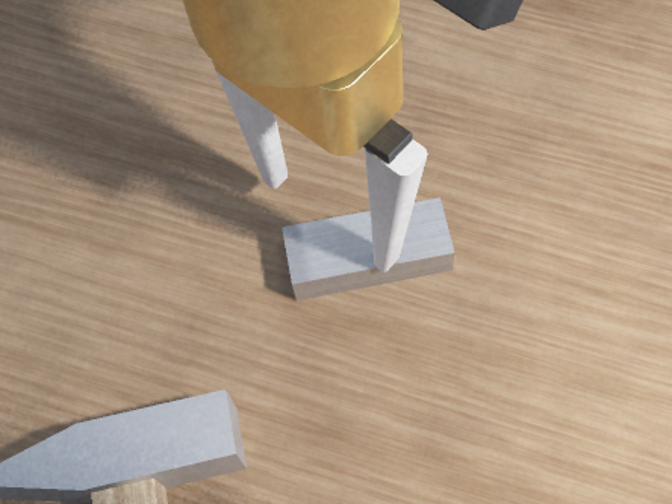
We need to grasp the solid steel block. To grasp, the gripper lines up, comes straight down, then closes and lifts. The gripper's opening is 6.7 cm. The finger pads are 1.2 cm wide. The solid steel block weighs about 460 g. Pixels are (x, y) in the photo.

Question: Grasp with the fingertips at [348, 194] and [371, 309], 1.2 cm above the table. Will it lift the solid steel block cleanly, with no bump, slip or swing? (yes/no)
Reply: yes
